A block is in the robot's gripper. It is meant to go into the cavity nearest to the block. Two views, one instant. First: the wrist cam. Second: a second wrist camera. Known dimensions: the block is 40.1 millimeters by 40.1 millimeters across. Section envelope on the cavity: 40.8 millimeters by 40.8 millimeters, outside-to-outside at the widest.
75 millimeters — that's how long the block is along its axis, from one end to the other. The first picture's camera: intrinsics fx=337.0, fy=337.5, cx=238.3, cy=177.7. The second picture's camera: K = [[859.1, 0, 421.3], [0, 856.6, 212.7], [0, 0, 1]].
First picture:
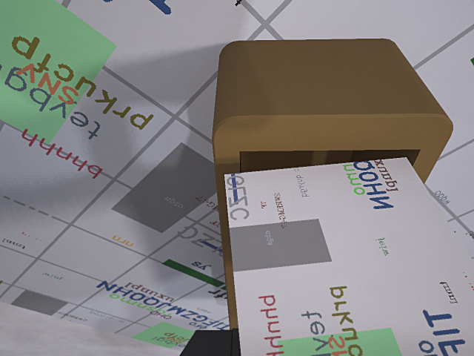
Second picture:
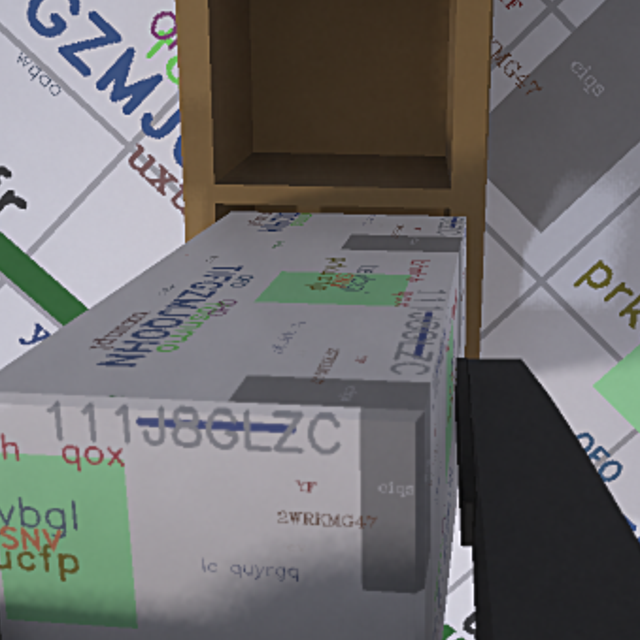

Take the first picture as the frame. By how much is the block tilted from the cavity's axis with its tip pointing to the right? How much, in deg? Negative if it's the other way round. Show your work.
Tip at (305, 218)
30 mm back along its center line: (340, 338)
If it were straight, that would be at (325, 338)
The difference has a component of 14.2 px to the right
At about 5.1 px/mm, that's 14.2 / 5.1 = 2.8 mm
Its back end leans asin(2.8 / 30) = 5° that way, so its tip points to the left
Final answer: -5
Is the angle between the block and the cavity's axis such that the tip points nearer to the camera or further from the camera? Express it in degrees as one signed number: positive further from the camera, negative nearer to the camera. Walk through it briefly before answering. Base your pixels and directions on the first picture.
Tip at (305, 218)
30 mm back along its center line: (340, 338)
If it were straight, that would be at (325, 338)
The difference has a component of 1.7 px further from the camera
At about 1.73 px/mm, that's 1.7 / 1.73 = 1.0 mm
Its back end leans asin(1.0 / 30) = 2° that way, so its tip points nearer to the camera
Final answer: -2
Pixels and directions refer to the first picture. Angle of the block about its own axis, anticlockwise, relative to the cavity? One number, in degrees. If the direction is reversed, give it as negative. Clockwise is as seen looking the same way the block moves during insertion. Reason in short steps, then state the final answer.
Across its tip, its midline runs from (232, 225) to (377, 211)
Matched to the cavity, that would run from (232, 224) to (377, 212)
So it's rolled about 1° anticlockwise
Final answer: 1
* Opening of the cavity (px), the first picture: (316, 207)
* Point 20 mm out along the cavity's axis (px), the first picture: (330, 275)
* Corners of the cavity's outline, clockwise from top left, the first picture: (239, 151), (420, 149), (372, 248), (241, 249)
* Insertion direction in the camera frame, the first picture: [0.00, -0.72, 0.69]
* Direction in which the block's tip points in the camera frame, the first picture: [-0.10, -0.72, 0.69]
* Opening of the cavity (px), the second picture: (333, 317)
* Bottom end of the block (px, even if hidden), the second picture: (350, 325)
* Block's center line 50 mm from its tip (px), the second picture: (274, 470)
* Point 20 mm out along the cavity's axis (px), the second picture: (320, 361)
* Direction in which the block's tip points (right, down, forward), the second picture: [0.10, -0.22, 0.97]
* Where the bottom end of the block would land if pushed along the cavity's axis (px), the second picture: (352, 317)
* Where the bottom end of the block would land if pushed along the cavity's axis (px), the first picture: (303, 207)
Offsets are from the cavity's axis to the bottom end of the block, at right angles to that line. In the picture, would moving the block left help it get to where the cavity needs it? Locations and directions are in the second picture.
Yes
